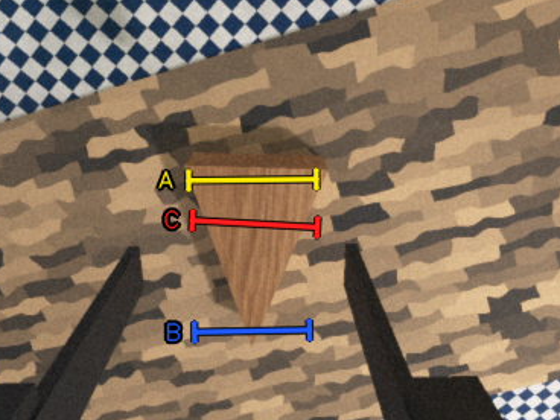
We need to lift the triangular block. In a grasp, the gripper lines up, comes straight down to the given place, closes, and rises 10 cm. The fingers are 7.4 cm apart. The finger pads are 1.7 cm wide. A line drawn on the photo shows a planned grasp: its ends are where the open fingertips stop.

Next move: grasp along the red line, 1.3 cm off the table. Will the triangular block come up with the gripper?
Yes.
